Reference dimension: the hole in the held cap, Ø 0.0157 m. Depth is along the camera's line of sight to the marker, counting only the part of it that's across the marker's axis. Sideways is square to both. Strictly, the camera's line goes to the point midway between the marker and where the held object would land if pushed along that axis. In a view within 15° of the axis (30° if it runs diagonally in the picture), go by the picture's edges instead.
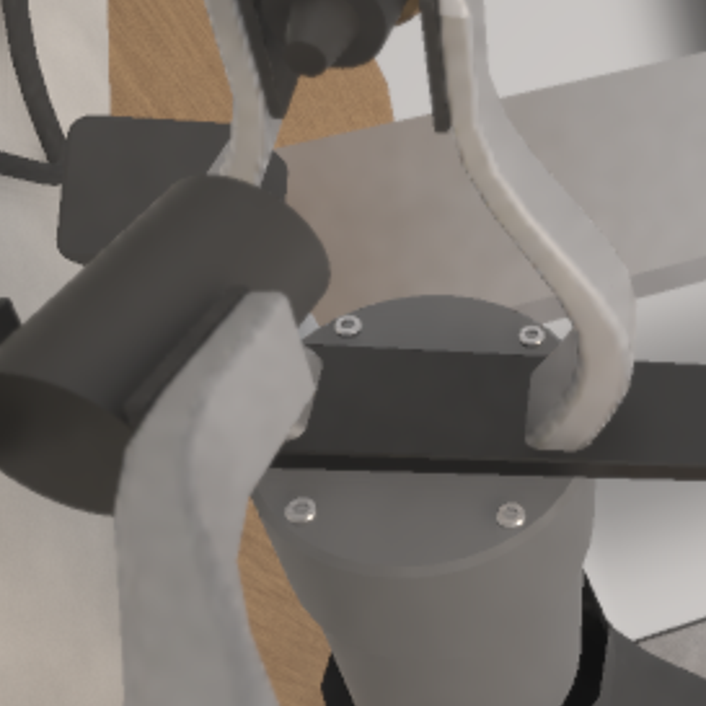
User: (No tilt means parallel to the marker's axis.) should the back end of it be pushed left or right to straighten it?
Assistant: right
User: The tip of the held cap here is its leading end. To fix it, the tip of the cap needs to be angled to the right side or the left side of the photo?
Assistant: It needs to be angled to the left side.
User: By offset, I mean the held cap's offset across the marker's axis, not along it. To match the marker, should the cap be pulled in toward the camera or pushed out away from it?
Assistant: Pulled in
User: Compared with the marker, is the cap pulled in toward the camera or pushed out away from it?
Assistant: Pushed out
